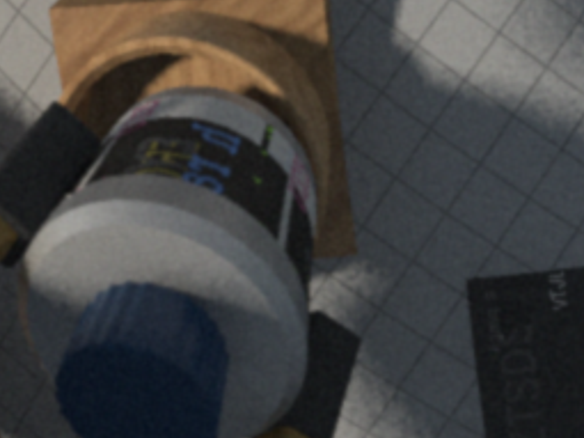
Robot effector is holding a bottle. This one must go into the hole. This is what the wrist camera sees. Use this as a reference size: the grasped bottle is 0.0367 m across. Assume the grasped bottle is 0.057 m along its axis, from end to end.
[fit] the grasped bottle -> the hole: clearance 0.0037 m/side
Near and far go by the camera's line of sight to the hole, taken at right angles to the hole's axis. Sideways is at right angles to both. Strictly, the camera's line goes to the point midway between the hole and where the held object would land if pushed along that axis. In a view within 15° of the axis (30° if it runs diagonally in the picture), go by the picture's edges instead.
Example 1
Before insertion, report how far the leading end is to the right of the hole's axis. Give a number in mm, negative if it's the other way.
5
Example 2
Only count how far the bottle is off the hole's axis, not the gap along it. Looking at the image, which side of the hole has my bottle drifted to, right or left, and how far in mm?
Right, 5 mm
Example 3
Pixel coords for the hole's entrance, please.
[181, 183]
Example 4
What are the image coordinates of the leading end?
[209, 187]
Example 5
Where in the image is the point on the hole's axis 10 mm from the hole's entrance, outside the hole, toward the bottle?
[169, 209]
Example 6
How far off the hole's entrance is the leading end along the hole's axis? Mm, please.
2 mm
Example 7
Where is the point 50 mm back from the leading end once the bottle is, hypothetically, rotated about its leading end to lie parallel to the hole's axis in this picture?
[146, 372]
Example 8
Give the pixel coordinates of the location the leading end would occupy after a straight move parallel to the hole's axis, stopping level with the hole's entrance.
[211, 183]
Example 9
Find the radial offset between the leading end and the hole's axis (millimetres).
5 mm
